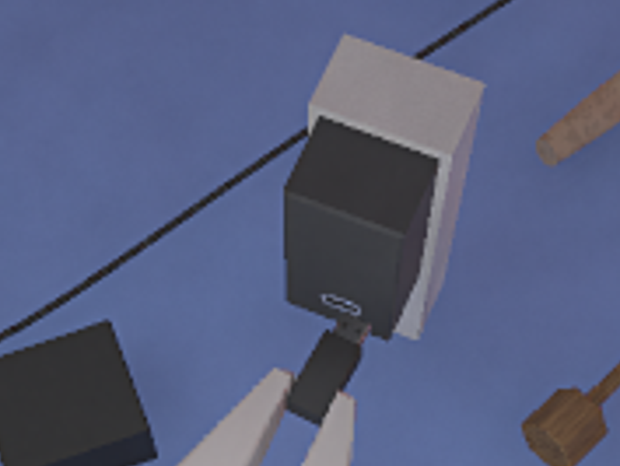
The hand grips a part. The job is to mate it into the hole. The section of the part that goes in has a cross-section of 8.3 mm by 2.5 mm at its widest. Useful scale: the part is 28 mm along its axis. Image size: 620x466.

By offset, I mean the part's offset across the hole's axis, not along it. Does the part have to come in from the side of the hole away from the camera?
No
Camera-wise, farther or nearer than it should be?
Nearer
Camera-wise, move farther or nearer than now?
Farther
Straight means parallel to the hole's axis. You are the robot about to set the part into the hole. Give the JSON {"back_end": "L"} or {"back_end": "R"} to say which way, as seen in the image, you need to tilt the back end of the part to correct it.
{"back_end": "R"}
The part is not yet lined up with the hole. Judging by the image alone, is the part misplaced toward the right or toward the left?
Toward the right
